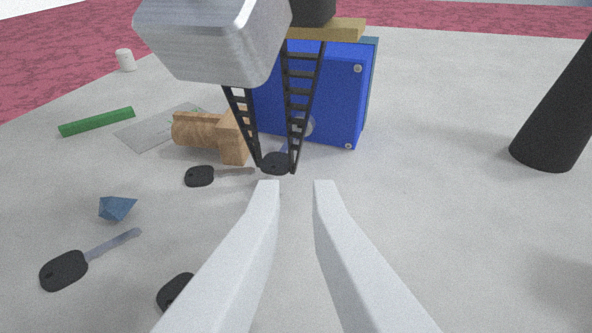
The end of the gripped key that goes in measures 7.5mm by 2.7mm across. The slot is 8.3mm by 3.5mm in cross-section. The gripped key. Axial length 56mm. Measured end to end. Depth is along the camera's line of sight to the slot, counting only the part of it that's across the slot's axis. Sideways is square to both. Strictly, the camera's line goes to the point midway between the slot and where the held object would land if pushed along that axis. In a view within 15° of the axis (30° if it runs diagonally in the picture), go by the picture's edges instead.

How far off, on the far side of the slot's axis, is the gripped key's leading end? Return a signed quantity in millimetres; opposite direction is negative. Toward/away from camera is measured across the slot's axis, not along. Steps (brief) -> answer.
Leading end at [297, 131], slot at [301, 126]
Gap along the axis ≈ 8.9 mm
Pushed straight in, it lands at [300, 126]
Its miss has a component of 0.3 px nearer to the camera
Scale that way ≈ 0.94 px/mm
Offset = 0.3 / 0.94 = 0.3 mm
=> -0.3
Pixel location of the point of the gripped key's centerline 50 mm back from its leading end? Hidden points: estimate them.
[273, 168]
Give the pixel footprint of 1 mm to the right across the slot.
1.2
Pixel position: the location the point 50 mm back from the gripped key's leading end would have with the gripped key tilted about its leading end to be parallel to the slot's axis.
[273, 167]
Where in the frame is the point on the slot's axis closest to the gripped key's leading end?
[297, 132]
